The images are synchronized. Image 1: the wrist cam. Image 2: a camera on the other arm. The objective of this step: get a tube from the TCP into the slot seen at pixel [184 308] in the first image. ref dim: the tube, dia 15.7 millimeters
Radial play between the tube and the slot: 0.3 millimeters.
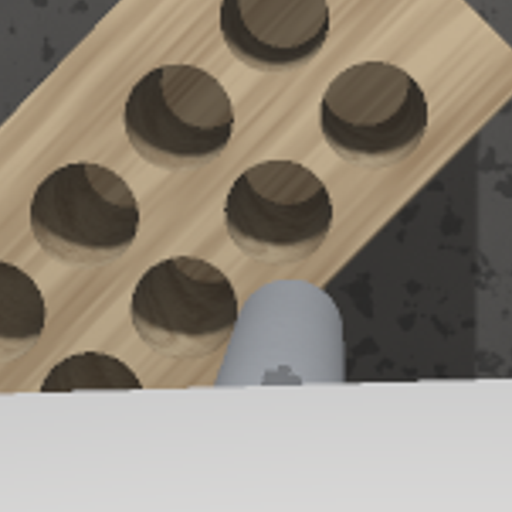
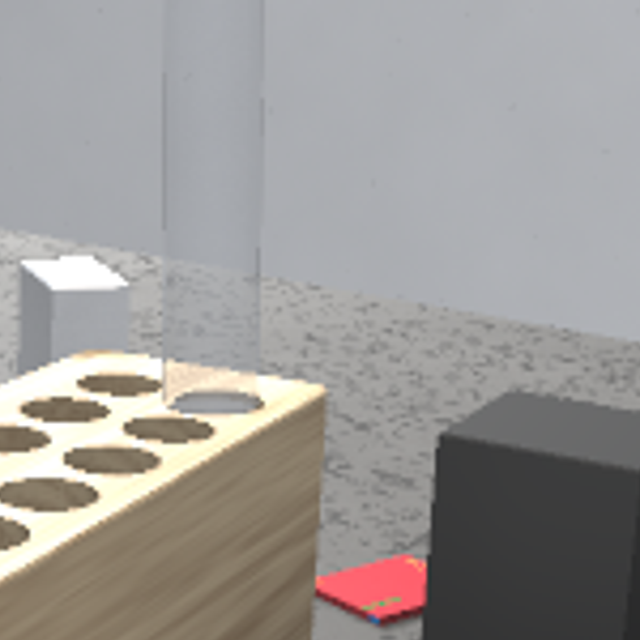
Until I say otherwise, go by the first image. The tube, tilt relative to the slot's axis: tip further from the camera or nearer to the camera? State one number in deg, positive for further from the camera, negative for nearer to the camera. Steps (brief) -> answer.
If it were straight, the tube would be seen about 18° from end-on
It's seen about 13° from end-on
Its tail end leans 18 - 13 = 5° nearer to the camera, so its tip points further from the camera
So: 5

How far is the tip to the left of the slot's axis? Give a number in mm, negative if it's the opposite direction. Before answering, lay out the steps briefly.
Tip at [289, 331], slot at [184, 308]
Gap along the axis ≈ 8.4 mm
Pushed straight in, it lands at [290, 314]
Its miss has a component of 105.1 px to the right
Scale that way ≈ 6.54 px/mm
Offset = 105.1 / 6.54 = 16.1 mm
So: -16.1

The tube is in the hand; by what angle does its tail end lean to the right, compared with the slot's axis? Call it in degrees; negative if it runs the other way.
-2
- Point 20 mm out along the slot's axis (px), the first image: [168, 352]
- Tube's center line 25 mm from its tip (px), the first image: [282, 375]
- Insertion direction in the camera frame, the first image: [-0.03, -0.13, 0.99]
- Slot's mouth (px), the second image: [111, 459]
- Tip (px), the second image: [210, 407]
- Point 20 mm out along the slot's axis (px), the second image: [115, 340]
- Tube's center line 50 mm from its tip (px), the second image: [213, 97]
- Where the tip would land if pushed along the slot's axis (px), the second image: [208, 455]
